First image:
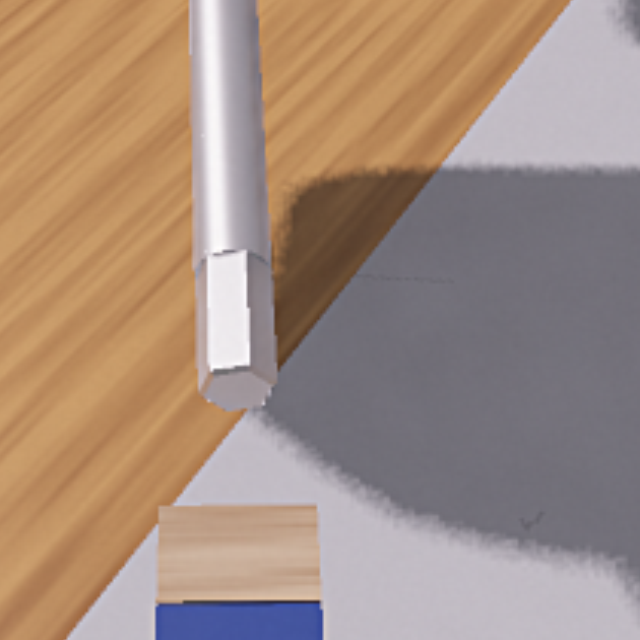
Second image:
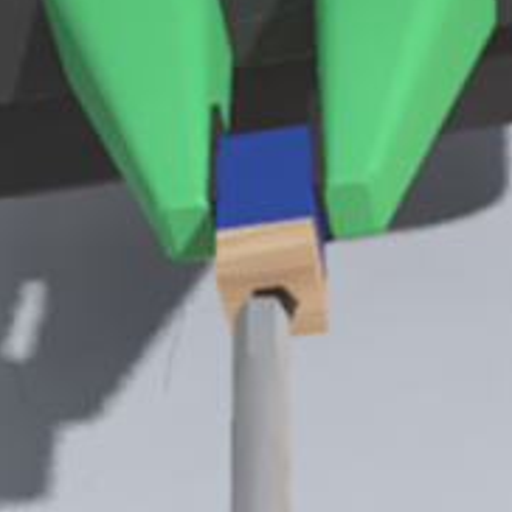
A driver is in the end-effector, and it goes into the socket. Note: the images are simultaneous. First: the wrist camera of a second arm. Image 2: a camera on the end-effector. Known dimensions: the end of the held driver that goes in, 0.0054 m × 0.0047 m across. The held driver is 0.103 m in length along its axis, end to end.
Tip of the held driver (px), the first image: (237, 391)
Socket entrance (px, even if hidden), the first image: (238, 550)
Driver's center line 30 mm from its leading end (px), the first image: (225, 71)
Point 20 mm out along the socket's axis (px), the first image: (236, 330)
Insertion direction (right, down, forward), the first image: [0.01, 0.68, -0.73]
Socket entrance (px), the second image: (272, 305)
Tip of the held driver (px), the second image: (261, 315)
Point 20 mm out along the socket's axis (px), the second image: (273, 443)
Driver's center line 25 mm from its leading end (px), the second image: (261, 479)
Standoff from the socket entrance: 8.4 mm
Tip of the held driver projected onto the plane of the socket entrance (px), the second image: (261, 260)
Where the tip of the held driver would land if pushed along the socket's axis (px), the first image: (238, 489)

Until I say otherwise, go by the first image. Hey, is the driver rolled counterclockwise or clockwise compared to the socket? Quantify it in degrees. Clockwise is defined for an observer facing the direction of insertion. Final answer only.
Clockwise, 12°

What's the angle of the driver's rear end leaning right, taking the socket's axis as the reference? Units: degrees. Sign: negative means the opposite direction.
-1

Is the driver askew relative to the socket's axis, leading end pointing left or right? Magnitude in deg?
Right, 1°

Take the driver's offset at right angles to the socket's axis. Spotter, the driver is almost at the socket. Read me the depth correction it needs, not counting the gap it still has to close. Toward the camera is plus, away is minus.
-6.1 mm

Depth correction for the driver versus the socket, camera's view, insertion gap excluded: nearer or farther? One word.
farther

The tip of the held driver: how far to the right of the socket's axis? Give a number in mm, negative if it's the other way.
0.0

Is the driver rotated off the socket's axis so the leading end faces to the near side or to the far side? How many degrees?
Far side, 6°

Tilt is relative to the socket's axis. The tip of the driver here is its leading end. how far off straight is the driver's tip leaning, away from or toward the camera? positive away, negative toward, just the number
+6°
